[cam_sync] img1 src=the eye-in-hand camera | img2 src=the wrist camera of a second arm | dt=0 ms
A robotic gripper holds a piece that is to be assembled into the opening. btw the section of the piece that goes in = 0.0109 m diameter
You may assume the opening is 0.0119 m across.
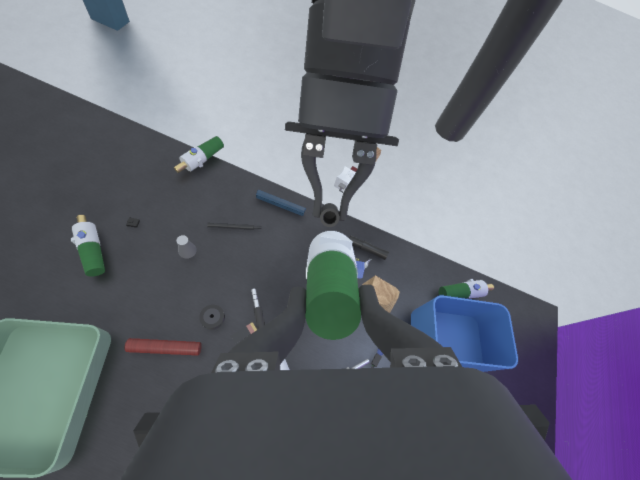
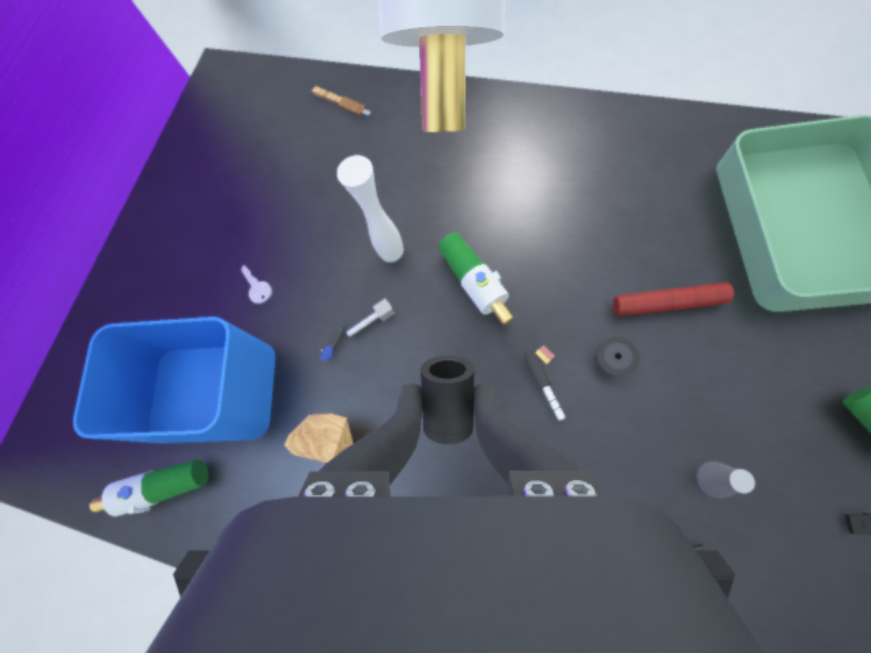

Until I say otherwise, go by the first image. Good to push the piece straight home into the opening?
Yes. It's lined up and straight, so guide it straight in.
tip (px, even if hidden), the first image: x=330, y=242
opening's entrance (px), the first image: x=329, y=217
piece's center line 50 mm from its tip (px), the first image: x=331, y=271
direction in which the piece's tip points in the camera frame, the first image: [0.02, -0.34, 0.94]
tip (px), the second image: x=443, y=131
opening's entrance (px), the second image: x=447, y=368
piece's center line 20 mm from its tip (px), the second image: x=442, y=34
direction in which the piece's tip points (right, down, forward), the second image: [0.02, 0.89, 0.46]
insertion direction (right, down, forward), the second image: [0.02, 0.89, 0.46]
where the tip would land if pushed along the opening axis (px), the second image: x=447, y=368
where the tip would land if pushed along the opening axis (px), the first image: x=329, y=217
